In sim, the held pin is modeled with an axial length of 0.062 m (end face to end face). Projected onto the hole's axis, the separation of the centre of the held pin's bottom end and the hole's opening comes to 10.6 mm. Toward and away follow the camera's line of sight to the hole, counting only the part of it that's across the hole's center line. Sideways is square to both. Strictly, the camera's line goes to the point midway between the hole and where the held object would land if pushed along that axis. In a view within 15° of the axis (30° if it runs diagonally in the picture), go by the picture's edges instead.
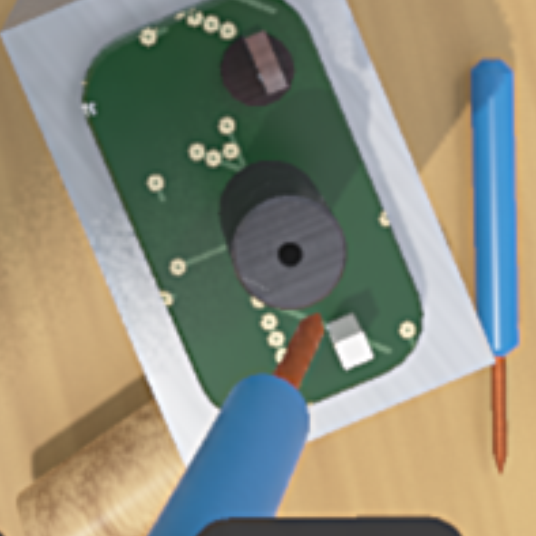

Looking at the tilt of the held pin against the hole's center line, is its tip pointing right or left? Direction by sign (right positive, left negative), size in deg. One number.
18
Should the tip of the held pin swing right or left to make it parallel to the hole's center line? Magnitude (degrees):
Left, 18°
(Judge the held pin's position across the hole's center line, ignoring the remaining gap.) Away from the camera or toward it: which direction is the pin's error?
Away from the camera.
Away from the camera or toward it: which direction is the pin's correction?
Toward the camera.
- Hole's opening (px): (290, 254)
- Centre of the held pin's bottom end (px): (318, 314)
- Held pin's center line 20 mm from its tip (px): (268, 415)
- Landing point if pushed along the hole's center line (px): (299, 273)
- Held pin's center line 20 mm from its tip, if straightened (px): (366, 419)
